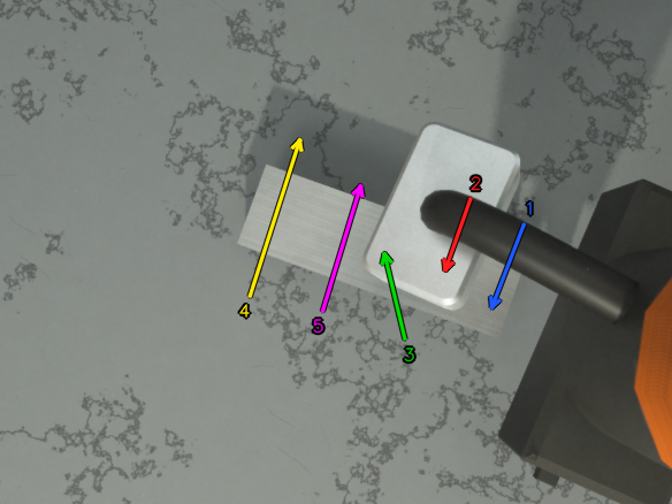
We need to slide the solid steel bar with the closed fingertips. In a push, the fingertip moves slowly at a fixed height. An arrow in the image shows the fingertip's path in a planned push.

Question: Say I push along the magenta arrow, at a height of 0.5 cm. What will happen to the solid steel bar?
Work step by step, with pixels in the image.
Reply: The push goes from (322, 310) to (360, 186).
In the image, it goes mostly up.
The center of mass is at (379, 252).
The push's line passes left of the center of mass.
Pushing up, left of the center of mass, turns it clockwise.
Answer: It slides, and turns clockwise by about 45° (seen from above).
